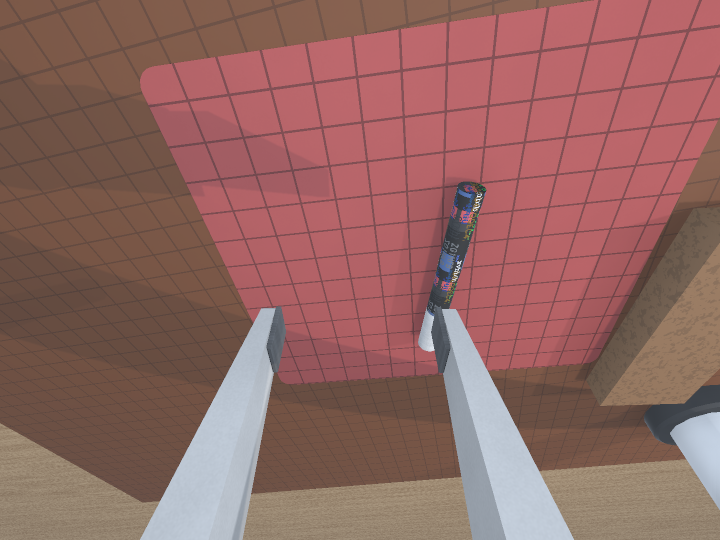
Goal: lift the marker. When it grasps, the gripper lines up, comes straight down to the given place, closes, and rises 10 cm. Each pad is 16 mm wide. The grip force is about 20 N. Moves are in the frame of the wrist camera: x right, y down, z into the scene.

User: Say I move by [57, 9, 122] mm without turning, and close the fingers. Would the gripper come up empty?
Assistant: No.

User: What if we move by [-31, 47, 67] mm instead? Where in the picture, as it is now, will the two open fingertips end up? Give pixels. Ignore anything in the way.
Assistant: [256, 381] and [358, 382]

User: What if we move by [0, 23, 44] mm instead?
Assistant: [301, 349] and [416, 350]

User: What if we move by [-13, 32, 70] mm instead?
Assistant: [287, 355] and [388, 355]

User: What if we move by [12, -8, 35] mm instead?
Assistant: [321, 293] and [442, 294]

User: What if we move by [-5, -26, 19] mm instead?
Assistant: [282, 257] and [414, 258]

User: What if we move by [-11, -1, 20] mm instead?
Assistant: [269, 310] and [401, 311]

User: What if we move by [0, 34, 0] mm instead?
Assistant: [284, 401] and [433, 402]

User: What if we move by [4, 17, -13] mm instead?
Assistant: [286, 368] and [449, 368]
